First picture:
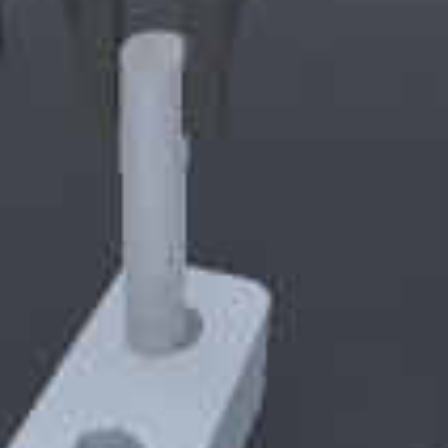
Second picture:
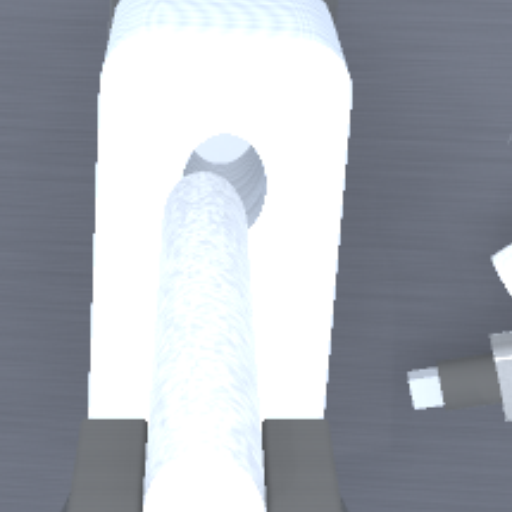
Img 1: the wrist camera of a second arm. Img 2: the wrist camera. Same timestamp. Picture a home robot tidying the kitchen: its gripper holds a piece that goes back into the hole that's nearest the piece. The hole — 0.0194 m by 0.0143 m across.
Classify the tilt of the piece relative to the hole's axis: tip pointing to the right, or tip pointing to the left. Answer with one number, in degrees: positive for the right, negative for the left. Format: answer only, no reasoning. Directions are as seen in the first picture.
0

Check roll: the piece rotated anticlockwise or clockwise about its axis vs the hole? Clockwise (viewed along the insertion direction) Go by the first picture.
anticlockwise

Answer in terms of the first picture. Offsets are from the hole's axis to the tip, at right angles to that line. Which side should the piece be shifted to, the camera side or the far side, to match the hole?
The far side, 4.6 mm.

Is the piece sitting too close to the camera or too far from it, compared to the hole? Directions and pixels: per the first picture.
Too close

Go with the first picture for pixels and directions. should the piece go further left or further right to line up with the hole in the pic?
further right

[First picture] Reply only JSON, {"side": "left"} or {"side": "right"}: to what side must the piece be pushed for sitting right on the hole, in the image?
{"side": "right"}

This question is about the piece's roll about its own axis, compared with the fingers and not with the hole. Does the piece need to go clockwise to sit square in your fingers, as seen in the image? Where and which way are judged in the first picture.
Yes

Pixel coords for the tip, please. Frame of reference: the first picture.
(154, 333)

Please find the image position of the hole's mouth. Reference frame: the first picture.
(173, 328)

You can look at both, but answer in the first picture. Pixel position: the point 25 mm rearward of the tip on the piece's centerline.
(154, 248)

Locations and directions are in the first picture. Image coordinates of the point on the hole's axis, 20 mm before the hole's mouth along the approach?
(174, 262)

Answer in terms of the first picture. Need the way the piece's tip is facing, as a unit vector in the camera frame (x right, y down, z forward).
[-0.04, 0.84, 0.54]

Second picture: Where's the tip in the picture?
(204, 224)

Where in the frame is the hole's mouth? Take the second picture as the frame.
(223, 187)

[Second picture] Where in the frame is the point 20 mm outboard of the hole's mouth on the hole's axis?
(225, 243)

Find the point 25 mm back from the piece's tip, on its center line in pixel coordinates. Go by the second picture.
(204, 300)

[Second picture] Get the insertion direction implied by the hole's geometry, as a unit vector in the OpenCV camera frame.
[0.00, -0.27, 0.96]

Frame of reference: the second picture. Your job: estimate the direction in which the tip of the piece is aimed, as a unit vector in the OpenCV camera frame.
[0.00, -0.27, 0.96]

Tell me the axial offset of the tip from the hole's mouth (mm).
2.2

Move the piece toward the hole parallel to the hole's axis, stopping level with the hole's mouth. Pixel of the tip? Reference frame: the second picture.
(204, 218)

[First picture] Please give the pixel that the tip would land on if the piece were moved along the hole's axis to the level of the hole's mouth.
(154, 340)
